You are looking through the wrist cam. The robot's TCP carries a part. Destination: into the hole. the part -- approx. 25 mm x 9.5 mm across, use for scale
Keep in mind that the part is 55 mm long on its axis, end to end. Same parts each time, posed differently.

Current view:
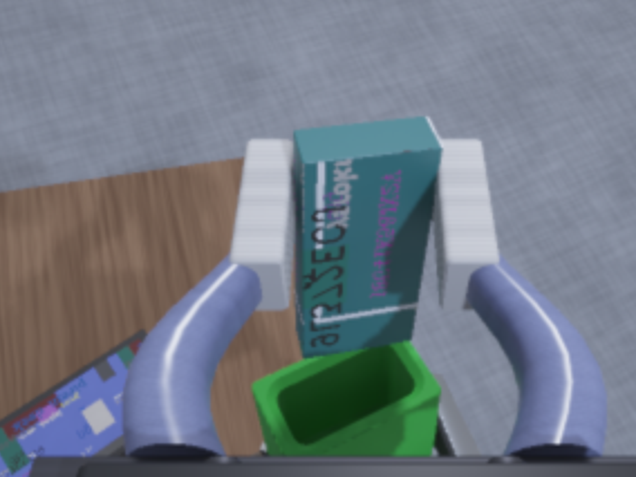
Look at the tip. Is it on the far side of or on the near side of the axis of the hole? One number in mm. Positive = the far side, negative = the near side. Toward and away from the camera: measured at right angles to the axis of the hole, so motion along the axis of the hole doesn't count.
7.2

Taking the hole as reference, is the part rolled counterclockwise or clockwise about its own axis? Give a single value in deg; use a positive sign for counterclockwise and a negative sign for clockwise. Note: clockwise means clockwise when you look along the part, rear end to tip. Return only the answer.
-14

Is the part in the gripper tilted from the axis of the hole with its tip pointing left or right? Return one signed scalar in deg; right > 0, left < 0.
-4
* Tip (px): (353, 333)
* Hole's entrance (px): (346, 387)
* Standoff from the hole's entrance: 11.4 mm

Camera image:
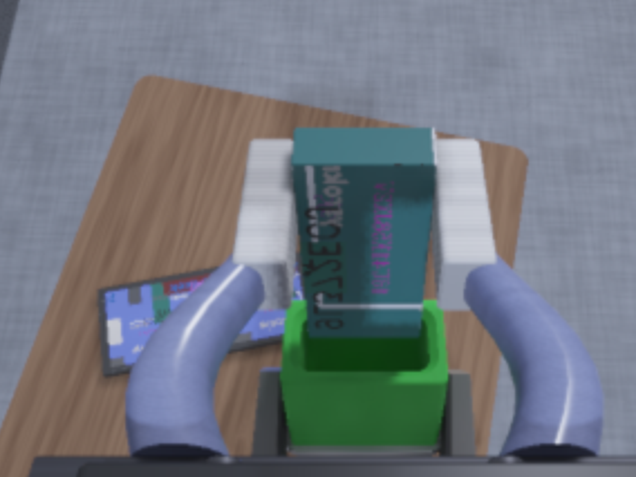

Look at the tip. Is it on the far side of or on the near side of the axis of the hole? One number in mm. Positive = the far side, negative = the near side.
0.0

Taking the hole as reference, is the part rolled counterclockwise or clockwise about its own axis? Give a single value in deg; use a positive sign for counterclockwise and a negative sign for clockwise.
0

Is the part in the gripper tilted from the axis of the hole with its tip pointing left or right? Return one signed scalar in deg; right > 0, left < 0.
0
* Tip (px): (364, 319)
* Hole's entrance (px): (364, 338)
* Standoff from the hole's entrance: 8.3 mm

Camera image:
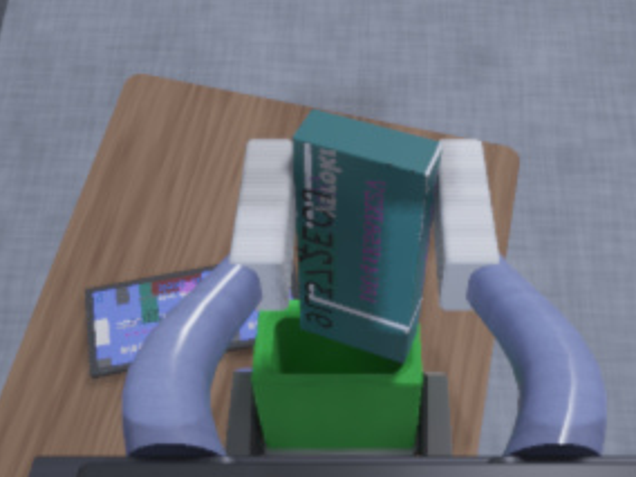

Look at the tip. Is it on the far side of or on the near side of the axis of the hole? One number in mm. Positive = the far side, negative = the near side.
-1.3

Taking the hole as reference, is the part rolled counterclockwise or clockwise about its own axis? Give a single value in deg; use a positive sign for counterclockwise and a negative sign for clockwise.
-21

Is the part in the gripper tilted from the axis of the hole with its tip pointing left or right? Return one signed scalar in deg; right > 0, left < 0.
-2
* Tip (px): (358, 329)
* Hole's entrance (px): (337, 339)
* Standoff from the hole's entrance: 6.2 mm

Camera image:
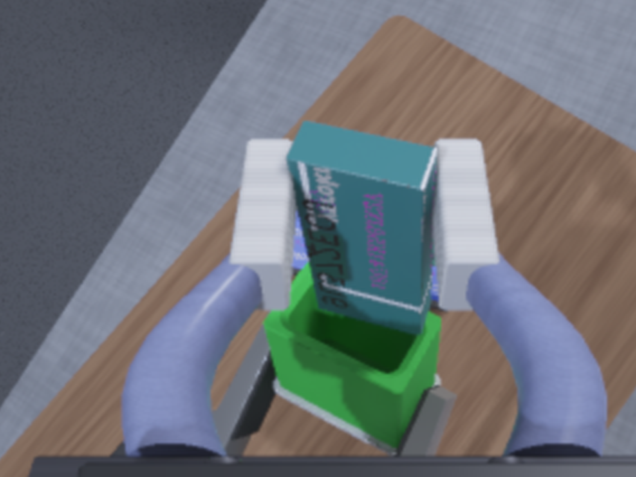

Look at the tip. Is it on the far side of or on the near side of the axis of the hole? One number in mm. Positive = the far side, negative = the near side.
-1.2

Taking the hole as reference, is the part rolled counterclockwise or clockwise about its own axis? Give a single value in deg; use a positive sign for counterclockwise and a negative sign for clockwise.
11

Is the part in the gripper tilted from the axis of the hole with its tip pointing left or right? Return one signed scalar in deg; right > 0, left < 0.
2
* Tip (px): (374, 304)
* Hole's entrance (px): (352, 321)
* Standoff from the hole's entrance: 9.3 mm

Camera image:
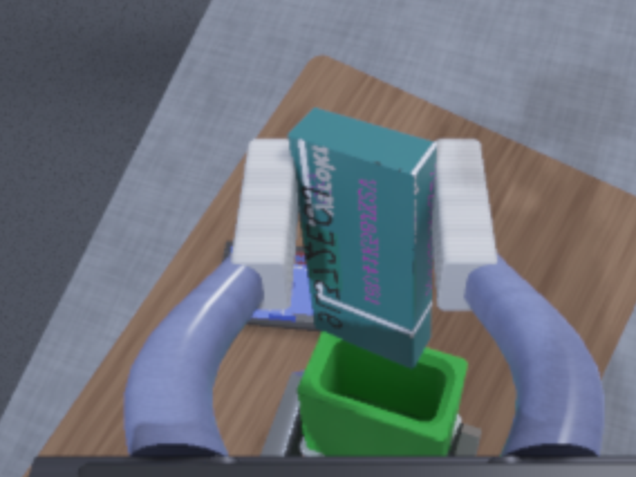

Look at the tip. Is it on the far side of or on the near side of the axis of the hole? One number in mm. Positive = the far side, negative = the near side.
-2.0

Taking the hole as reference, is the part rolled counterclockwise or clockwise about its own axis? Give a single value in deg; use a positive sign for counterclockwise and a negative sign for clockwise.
-9

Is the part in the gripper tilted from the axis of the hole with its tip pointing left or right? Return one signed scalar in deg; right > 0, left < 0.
2
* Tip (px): (371, 332)
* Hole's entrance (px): (383, 376)
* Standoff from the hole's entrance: 24.1 mm

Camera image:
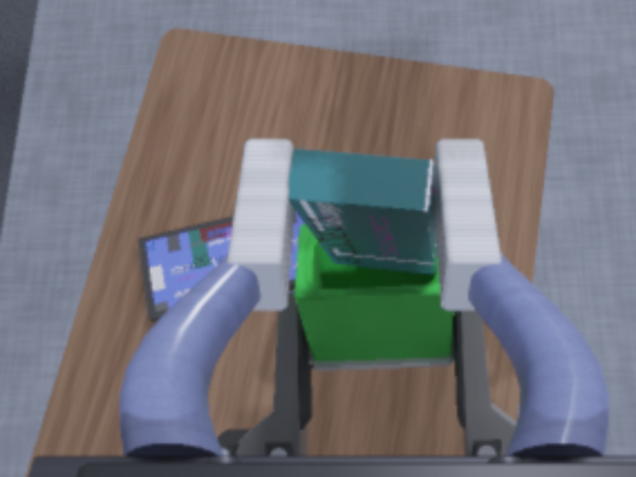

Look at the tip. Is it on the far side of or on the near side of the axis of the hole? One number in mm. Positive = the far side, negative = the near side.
-0.8

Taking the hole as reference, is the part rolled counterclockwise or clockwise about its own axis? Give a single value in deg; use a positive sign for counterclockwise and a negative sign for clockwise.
-10

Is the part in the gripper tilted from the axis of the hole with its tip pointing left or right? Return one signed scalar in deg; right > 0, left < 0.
4
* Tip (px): (385, 249)
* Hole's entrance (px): (373, 256)
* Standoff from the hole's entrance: 3.6 mm

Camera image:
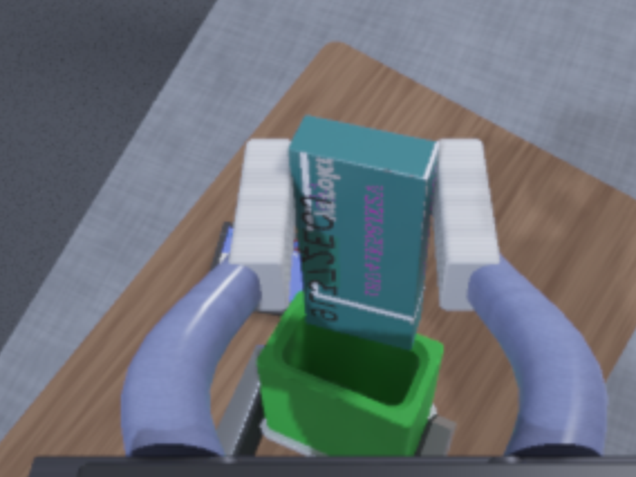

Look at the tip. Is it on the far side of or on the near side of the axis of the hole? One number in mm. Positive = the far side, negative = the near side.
5.1

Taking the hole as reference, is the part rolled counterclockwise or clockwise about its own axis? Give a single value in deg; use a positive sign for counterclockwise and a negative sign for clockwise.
7

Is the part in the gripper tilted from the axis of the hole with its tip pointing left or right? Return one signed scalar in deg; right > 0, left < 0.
1
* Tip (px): (363, 319)
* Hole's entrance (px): (350, 353)
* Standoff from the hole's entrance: 6.6 mm

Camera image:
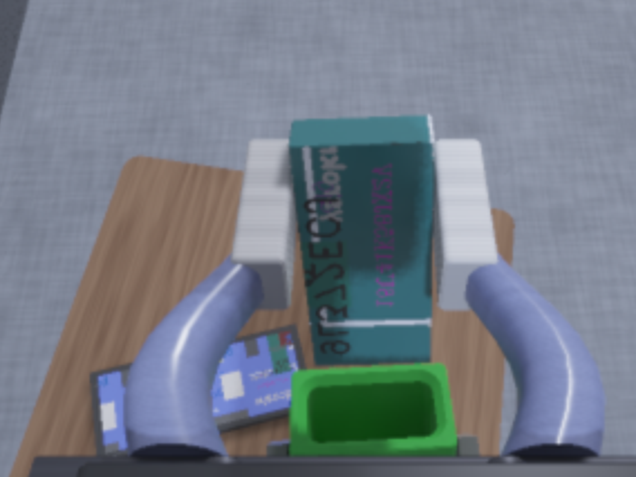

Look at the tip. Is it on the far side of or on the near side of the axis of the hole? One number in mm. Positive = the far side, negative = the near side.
0.5

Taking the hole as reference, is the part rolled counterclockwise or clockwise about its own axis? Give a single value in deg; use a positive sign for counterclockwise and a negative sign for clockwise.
-3

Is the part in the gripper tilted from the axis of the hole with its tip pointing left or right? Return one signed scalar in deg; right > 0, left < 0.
1
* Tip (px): (372, 348)
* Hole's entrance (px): (371, 406)
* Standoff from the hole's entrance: 22.3 mm
